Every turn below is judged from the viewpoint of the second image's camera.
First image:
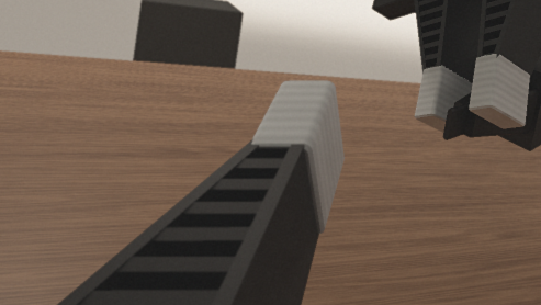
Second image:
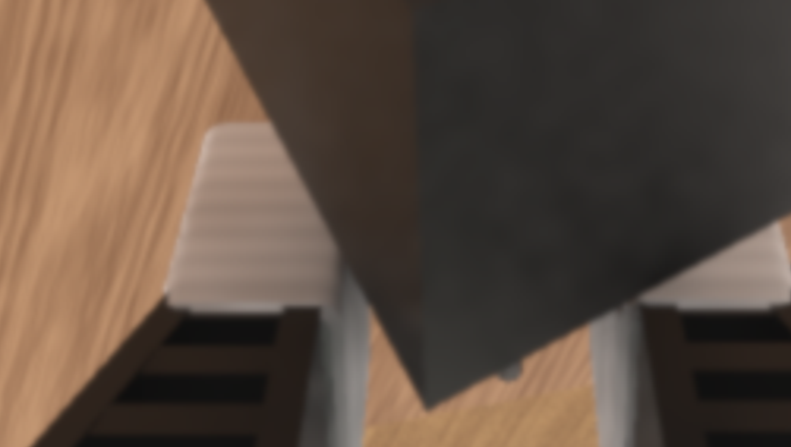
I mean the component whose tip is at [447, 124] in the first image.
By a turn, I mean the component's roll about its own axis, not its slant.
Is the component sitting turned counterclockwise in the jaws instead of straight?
Yes

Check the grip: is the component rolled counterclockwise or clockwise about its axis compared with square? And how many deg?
Counterclockwise, 29 degrees
